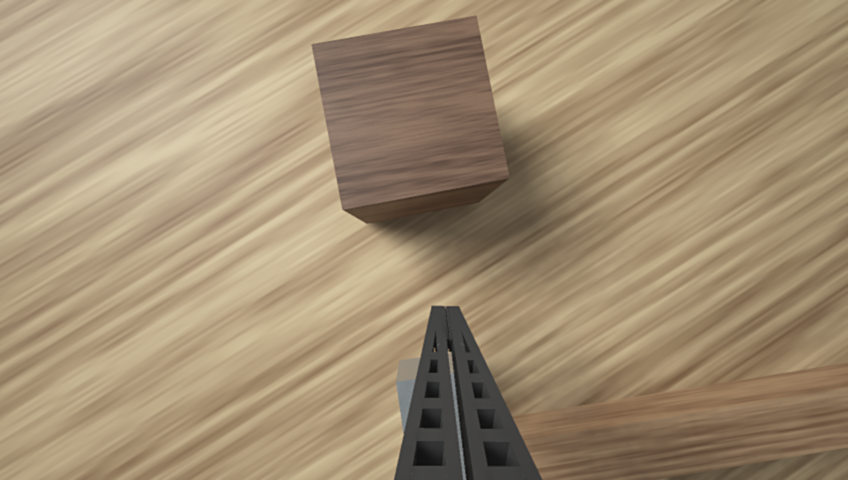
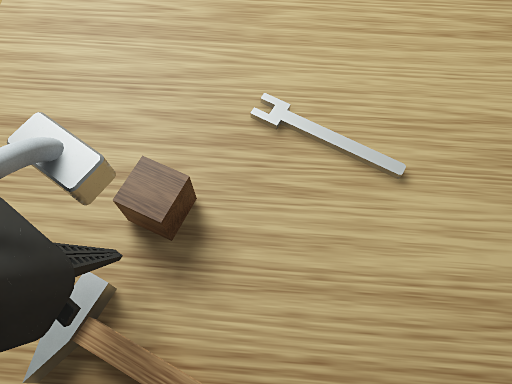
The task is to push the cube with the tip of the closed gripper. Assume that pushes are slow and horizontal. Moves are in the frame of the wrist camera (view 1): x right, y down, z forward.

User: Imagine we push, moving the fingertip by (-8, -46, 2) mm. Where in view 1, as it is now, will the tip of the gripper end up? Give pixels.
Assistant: (420, 174)

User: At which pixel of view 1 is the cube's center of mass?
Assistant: (411, 138)

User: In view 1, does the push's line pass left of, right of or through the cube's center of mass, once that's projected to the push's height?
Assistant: Through it

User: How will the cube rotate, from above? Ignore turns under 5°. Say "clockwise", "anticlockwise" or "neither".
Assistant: neither

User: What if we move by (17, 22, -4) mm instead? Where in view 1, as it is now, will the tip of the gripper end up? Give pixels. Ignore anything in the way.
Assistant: (498, 380)

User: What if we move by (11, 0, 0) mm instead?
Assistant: (477, 311)
